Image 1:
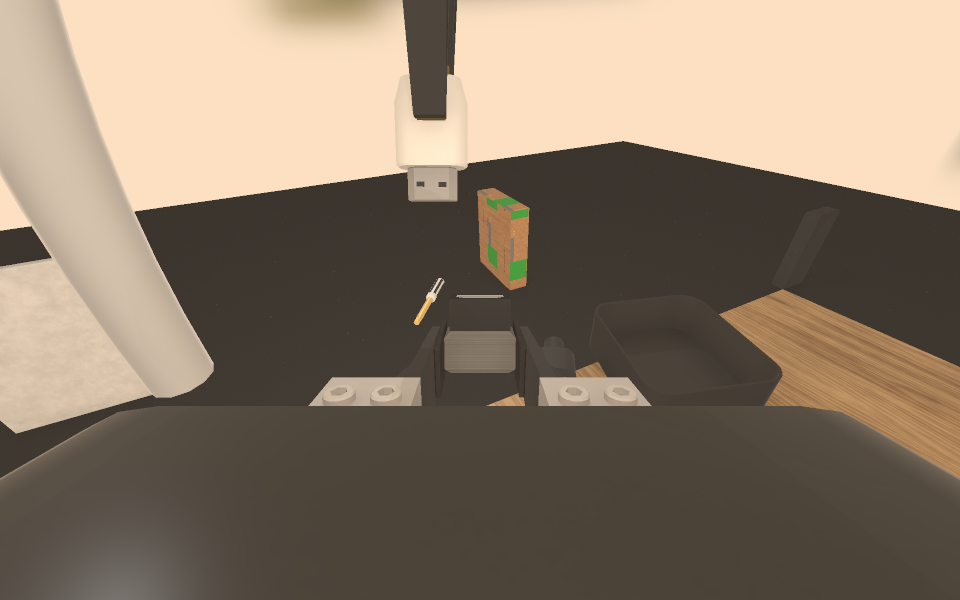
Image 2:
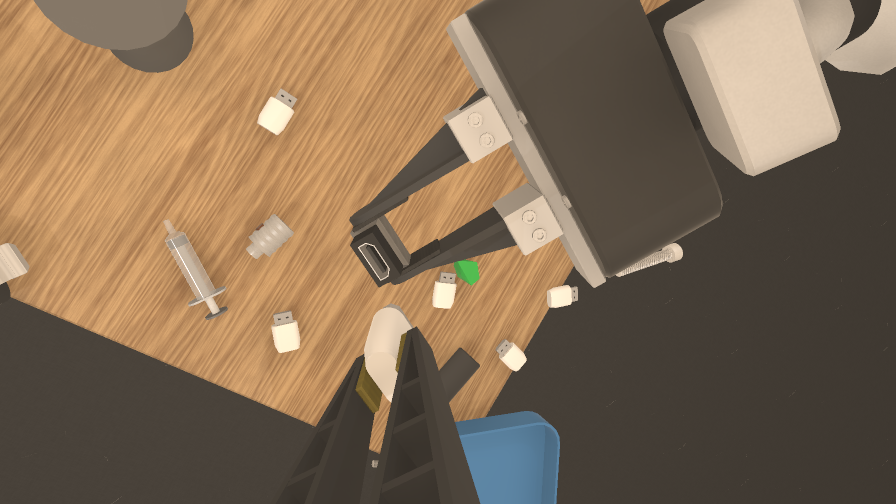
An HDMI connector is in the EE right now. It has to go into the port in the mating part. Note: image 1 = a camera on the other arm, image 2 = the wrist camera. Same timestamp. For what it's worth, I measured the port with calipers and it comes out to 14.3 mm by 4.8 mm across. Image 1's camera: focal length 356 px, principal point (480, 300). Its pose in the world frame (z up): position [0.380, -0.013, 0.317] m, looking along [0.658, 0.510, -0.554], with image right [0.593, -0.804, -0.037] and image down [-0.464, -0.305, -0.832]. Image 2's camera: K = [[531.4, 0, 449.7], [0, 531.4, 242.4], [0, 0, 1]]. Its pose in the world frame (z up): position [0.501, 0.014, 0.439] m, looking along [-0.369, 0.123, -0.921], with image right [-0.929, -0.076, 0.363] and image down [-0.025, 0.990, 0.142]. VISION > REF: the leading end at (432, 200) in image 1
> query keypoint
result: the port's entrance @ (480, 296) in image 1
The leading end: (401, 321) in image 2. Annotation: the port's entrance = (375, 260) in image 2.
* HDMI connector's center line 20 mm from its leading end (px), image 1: (431, 126)
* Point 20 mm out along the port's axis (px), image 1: (480, 232)
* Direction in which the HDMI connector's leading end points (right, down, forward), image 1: [0.00, 0.98, 0.18]
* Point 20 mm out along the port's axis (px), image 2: (367, 283)
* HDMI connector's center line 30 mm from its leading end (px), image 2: (391, 375)
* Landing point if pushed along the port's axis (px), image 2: (408, 284)
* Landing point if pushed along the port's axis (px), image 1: (435, 299)

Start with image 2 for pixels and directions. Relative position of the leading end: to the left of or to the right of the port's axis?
Right

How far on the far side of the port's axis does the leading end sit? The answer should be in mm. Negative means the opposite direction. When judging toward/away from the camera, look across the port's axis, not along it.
5.6

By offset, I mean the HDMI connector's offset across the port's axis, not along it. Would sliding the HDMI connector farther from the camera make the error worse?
Yes

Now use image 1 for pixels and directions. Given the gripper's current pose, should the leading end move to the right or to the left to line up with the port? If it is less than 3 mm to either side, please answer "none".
Right

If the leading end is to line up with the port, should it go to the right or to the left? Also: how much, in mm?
Right, 13.9 mm

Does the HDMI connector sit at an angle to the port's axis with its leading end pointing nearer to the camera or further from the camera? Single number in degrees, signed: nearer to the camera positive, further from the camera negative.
0
